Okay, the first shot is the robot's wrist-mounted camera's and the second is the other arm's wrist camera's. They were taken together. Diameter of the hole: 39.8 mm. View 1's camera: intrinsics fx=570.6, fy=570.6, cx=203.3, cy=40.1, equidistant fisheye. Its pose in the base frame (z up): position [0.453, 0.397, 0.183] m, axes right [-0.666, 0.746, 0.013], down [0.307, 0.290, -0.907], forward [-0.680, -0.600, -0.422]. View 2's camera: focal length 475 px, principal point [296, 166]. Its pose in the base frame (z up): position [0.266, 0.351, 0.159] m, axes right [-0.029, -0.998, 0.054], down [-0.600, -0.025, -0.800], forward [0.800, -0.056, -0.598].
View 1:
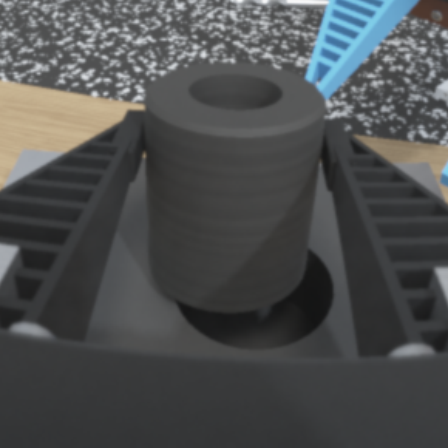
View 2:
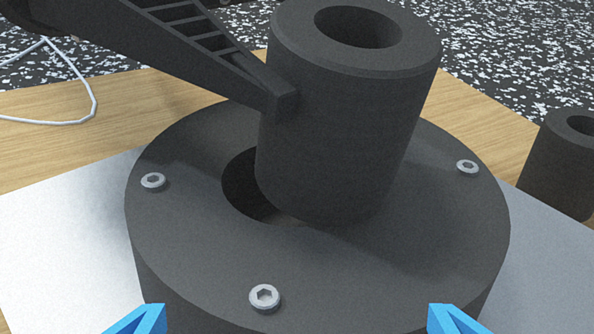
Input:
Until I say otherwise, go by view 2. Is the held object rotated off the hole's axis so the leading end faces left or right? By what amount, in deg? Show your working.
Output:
Leading end at [322, 173]
30 mm back along its center line: [343, 86]
If it were straight, that would be at [333, 78]
The difference has a component of 10.9 px right
At about 4.04 px/mm, that's 10.9 / 4.04 = 2.7 mm
Its rear end leans asin(2.7 / 30) = 5° that way, so its leading end points left
Answer: Left, 5°

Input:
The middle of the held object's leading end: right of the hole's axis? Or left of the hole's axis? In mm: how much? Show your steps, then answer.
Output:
Leading end at [322, 173], hole at [290, 179]
Gap along the axis ≈ 2.8 mm
Pushed straight in, it lands at [321, 181]
Its miss has a component of 31.7 px right
Scale that way ≈ 3.43 px/mm
Offset = 31.7 / 3.43 = 9.2 mm
Answer: Right, 9.2 mm

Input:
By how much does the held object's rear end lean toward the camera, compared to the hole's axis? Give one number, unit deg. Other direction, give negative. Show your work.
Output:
Leading end at [322, 173]
30 mm back along its center line: [343, 86]
If it were straight, that would be at [333, 78]
The difference has a component of 5.3 px toward the camera
At about 1.82 px/mm, that's 5.3 / 1.82 = 2.9 mm
Its rear end leans asin(2.9 / 30) = 6° that way, so its leading end points away from the camera
Answer: +6
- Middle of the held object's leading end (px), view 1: [226, 258]
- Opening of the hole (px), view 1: [254, 284]
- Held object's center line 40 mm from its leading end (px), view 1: [234, 115]
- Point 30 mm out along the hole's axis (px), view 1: [263, 194]
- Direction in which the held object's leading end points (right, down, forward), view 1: [-0.02, 0.95, 0.30]
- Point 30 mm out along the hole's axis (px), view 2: [295, 86]
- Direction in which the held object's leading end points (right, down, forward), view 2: [-0.14, 0.73, 0.67]
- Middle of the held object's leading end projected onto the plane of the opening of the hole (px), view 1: [226, 266]

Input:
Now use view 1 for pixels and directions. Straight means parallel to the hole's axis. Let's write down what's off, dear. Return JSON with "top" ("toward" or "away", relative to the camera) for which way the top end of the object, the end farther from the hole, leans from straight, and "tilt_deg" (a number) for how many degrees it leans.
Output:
{"top": "away", "tilt_deg": 8}

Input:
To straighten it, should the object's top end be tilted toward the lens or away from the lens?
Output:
Toward the lens, 8 degrees.
